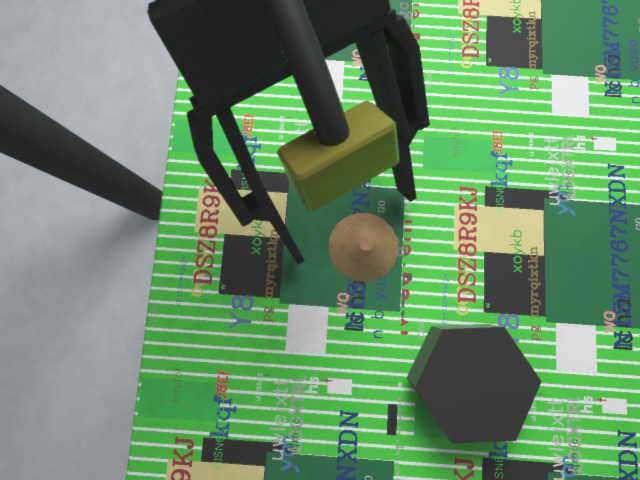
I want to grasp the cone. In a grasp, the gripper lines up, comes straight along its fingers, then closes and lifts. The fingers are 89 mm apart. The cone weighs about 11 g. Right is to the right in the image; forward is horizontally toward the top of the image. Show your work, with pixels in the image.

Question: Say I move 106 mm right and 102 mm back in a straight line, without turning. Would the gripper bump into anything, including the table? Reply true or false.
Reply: Path of the gripper's tip: (352, 224) to (502, 364)
Height above the table: 13 mm to 13 mm
After 111 mm, a finger hits the hexagonal block at (418, 371).
Answer: true
